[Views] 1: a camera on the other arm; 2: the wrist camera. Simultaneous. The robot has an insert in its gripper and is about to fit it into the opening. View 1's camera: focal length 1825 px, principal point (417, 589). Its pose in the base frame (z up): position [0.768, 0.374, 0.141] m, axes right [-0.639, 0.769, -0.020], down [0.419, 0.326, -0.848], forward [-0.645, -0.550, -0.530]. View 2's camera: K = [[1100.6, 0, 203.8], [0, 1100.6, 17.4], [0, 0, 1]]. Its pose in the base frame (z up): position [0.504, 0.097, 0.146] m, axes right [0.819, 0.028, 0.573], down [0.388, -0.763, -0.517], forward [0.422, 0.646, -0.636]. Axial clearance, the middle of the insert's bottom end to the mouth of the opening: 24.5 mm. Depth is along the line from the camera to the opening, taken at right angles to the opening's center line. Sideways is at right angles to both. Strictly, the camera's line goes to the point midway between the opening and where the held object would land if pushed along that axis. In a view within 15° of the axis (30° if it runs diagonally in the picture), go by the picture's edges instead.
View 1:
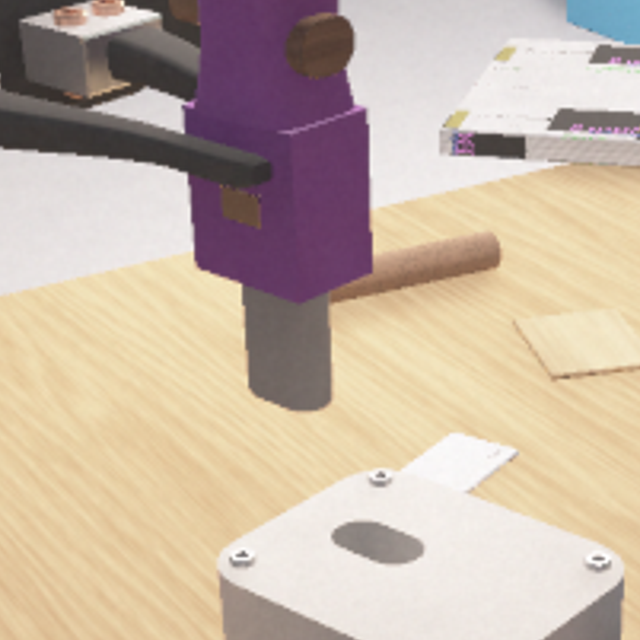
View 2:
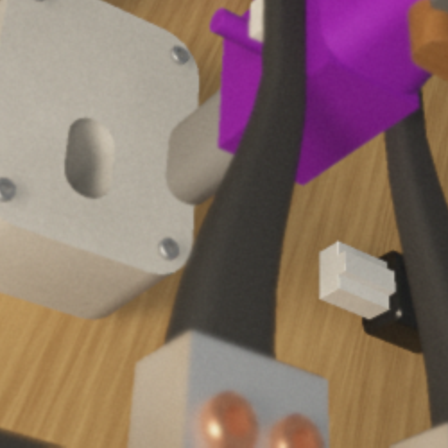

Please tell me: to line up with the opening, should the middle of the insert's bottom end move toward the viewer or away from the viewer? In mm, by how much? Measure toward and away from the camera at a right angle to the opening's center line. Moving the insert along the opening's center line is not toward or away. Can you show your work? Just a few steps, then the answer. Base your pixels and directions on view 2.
View 2: tip at (187, 165), opening at (89, 157)
View 1: tip at (290, 395), opening at (378, 542)
Let g be the gap along the axis, d the offset away from view 2's camera, and s the offset downward in view 2
s ≈ 11.6 mm
In view 2 it looks 11.1 mm out along the axis: 0.66 g + 0.75 d - 0.03 s = 11.1
In view 1 it looks 23.1 mm out along the axis: 0.86 g - 0.5 d - 0.09 s = 23.1
Solving: g = 24.4 mm, d = -6.2 mm
=> away, 6.2 mm
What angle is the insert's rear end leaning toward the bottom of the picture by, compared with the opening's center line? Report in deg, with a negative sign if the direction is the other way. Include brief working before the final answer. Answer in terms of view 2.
Tip at (187, 165)
30 mm back along its center line: (302, 75)
If it were straight, that would be at (303, 76)
The difference has a component of 1.3 px toward the top of the picture
At about 6.91 px/mm, that's 1.3 / 6.91 = 0.2 mm
Its rear end leans asin(0.2 / 30) = 0° that way
=> 0
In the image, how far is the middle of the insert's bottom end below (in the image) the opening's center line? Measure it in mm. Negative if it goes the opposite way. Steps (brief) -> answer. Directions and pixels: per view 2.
Tip at (187, 165), opening at (89, 157)
Gap along the axis ≈ 24.5 mm
Pushed straight in, it lands at (109, 225)
Its miss has a component of 65.0 px toward the bottom of the picture
Scale that way ≈ 5.59 px/mm
Offset = 65.0 / 5.59 = 11.6 mm
=> 11.6
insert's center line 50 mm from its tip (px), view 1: (272, 70)
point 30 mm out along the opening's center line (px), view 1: (371, 370)
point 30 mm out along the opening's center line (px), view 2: (182, 77)
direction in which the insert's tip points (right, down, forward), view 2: [-0.57, 0.52, 0.64]
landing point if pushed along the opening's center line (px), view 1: (299, 532)
